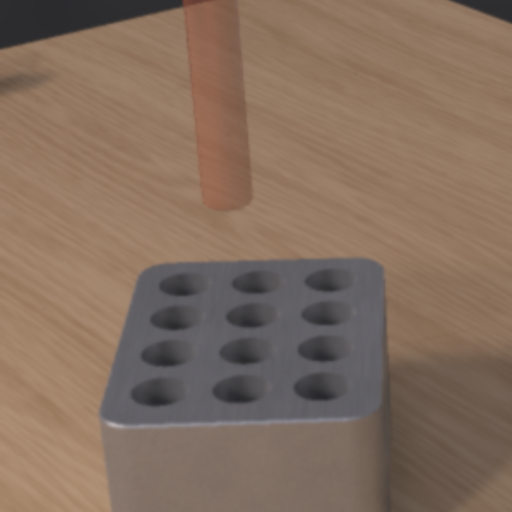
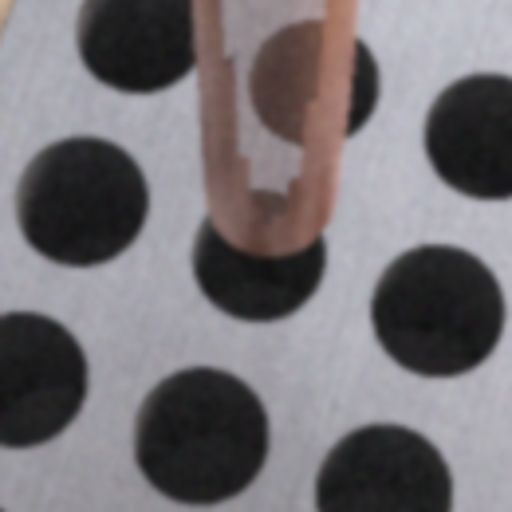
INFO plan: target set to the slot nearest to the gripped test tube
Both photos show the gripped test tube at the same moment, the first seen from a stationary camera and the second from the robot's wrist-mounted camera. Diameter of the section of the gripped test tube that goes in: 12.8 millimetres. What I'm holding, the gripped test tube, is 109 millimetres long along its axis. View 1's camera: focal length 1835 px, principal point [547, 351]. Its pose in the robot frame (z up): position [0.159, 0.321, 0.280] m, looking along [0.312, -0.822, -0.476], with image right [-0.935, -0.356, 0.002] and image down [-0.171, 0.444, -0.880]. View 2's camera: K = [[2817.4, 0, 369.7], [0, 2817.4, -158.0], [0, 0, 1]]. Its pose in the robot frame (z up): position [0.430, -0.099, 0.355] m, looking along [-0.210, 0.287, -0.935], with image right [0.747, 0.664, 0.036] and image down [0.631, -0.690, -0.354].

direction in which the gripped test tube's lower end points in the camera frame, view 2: [-0.04, 0.38, 0.93]
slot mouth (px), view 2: [259, 255]
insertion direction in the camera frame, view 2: [-0.04, 0.35, 0.93]
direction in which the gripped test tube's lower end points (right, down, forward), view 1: [-0.01, 0.87, 0.50]
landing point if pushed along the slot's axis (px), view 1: [240, 346]
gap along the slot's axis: 41.9 mm
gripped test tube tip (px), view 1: [227, 201]
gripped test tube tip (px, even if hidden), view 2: [270, 192]
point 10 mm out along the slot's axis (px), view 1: [244, 317]

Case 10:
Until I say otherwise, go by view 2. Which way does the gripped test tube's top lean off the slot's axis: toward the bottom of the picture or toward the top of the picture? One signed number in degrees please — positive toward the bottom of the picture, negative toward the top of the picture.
-1

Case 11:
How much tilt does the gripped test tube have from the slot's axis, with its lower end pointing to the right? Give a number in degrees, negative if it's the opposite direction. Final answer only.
0

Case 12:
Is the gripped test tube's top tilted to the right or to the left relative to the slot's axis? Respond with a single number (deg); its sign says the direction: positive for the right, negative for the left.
0
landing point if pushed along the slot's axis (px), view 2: [269, 283]

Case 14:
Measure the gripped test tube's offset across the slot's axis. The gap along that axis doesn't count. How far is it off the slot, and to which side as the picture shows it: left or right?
1.2 mm to the right

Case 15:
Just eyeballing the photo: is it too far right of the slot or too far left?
It's too far right.
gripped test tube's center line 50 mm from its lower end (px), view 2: [275, 26]

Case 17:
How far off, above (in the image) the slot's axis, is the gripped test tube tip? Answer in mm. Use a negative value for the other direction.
-3.1

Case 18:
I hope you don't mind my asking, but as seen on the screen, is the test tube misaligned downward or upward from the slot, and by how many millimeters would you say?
Downward, 3.1 mm
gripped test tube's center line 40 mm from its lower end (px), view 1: [214, 52]
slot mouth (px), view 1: [247, 350]
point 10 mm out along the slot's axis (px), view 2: [259, 235]

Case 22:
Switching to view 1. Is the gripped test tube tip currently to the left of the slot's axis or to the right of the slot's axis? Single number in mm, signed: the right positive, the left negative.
-1.8

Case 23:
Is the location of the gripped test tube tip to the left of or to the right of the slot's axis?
left
